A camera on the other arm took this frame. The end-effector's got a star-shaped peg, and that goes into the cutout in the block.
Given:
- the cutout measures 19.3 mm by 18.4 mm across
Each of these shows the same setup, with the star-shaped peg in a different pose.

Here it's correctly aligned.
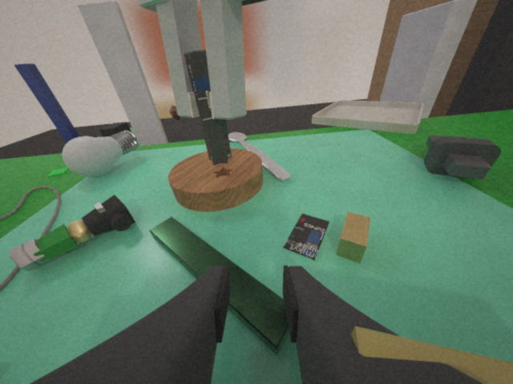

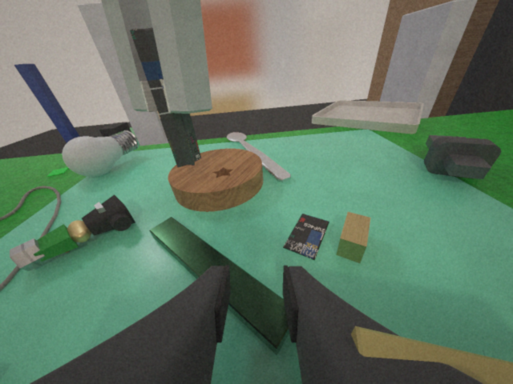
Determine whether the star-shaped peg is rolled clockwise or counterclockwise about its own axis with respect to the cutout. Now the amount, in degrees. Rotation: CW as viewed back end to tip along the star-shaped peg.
0°
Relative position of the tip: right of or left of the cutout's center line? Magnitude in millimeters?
Left, 24.0 mm
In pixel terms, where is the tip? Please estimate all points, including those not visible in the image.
(188, 162)
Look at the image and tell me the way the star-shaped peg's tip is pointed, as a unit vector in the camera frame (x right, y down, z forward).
[0.07, 0.82, 0.57]
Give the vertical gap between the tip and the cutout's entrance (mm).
20.1 mm

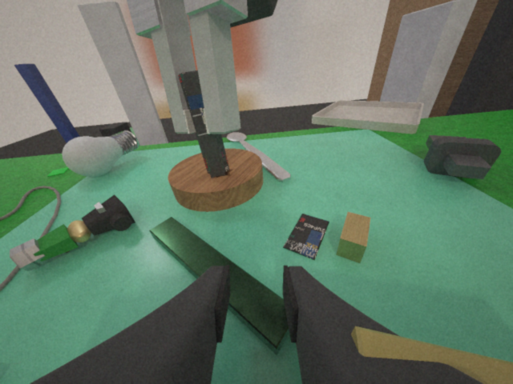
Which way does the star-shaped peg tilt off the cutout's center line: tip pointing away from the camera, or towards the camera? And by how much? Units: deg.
Towards, 3°
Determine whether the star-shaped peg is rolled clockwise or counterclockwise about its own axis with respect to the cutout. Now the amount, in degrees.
0°
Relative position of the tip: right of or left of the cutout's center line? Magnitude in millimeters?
Left, 3.9 mm
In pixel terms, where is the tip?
(218, 173)
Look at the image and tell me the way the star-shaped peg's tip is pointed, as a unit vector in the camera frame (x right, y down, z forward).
[0.13, 0.84, 0.52]
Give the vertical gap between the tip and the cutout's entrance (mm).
1.1 mm

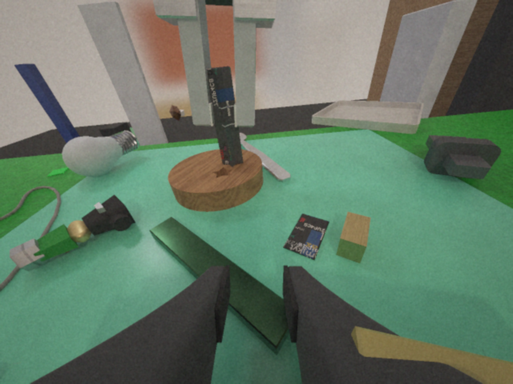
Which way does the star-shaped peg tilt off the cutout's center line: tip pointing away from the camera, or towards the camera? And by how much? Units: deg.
Towards, 1°
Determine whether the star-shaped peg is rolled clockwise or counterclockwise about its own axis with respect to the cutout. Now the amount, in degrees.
Counterclockwise, 26°
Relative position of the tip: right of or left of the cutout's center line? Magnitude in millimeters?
Right, 10.3 mm
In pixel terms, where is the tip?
(233, 162)
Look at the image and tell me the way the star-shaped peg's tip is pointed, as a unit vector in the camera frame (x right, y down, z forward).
[0.08, 0.82, 0.56]
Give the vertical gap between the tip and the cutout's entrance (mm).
1.9 mm

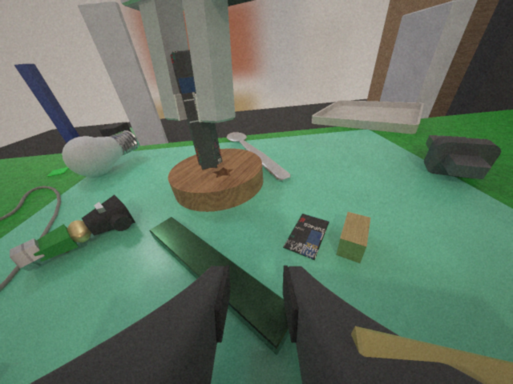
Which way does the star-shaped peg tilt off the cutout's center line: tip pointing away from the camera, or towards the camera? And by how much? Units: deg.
Towards, 3°
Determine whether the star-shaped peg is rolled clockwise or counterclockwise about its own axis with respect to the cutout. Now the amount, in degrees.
0°
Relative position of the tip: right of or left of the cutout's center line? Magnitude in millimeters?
Left, 8.7 mm
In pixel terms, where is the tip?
(210, 165)
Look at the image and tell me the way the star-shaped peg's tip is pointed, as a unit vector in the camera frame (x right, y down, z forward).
[0.09, 0.85, 0.52]
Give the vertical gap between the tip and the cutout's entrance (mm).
11.1 mm

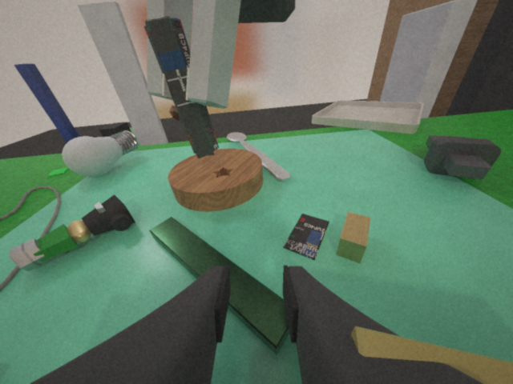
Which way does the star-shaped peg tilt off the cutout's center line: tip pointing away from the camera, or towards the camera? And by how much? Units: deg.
Away, 1°
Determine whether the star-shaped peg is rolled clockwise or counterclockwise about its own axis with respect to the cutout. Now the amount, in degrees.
Counterclockwise, 2°
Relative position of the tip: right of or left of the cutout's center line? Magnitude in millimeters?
Left, 9.2 mm
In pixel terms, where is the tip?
(206, 152)
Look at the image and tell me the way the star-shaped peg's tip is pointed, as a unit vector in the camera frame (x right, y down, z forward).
[0.16, 0.79, 0.59]
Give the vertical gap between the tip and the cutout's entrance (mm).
24.0 mm

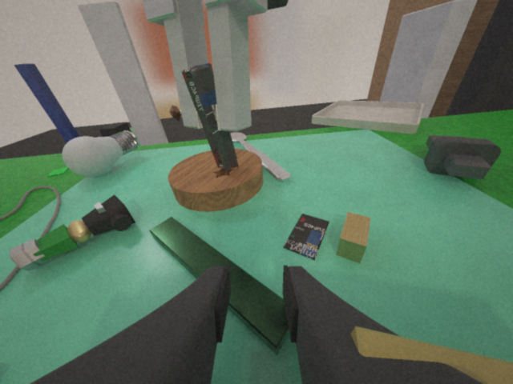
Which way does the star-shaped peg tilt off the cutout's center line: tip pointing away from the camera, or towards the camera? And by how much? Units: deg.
Away, 8°
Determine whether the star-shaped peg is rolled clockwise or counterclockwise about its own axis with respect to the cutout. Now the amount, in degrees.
Counterclockwise, 18°
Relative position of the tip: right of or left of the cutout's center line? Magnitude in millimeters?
Right, 6.2 mm
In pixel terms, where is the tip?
(229, 165)
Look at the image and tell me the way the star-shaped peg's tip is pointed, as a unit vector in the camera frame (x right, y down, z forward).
[0.16, 0.71, 0.69]
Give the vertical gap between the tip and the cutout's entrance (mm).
4.4 mm
